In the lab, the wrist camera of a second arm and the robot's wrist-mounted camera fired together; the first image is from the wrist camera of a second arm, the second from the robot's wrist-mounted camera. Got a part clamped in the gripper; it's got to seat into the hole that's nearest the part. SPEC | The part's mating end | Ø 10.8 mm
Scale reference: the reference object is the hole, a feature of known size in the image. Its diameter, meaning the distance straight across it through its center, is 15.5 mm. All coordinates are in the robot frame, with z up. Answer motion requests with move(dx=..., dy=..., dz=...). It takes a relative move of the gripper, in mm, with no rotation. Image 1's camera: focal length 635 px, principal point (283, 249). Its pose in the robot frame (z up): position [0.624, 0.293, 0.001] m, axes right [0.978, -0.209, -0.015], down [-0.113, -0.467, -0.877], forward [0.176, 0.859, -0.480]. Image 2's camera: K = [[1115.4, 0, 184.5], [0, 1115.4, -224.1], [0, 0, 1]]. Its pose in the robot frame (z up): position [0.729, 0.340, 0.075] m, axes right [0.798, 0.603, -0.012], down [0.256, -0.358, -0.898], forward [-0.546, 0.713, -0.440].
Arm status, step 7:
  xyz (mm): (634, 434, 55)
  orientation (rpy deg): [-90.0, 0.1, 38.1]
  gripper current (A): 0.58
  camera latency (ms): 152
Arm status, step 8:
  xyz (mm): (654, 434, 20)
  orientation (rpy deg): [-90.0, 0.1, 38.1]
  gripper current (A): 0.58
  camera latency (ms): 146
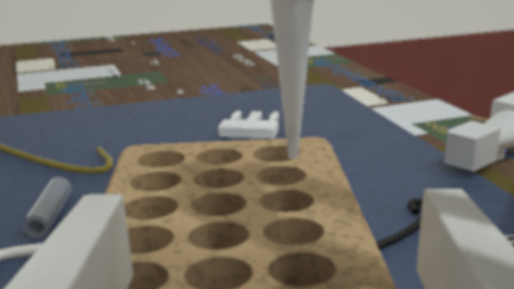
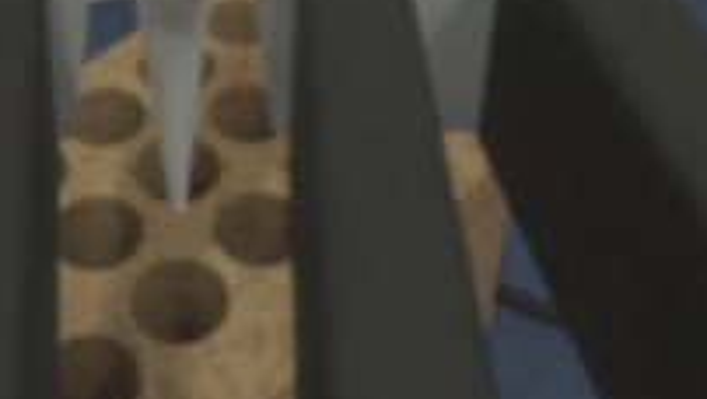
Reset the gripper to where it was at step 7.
move(dx=-20, dy=0, dz=35)
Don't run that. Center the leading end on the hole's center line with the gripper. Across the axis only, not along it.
move(dx=0, dy=0, dz=0)
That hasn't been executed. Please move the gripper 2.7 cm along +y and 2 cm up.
move(dx=0, dy=27, dz=20)
